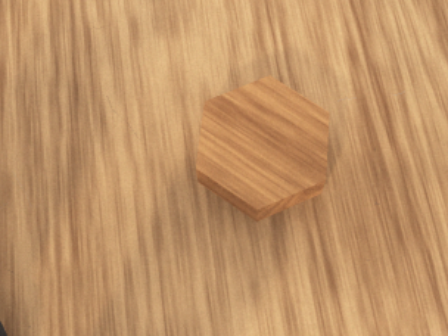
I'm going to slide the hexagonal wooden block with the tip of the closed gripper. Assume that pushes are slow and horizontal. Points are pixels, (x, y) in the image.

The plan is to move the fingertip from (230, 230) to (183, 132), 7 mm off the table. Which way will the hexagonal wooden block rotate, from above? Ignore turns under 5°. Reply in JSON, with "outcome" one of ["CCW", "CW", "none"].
{"outcome": "CW"}
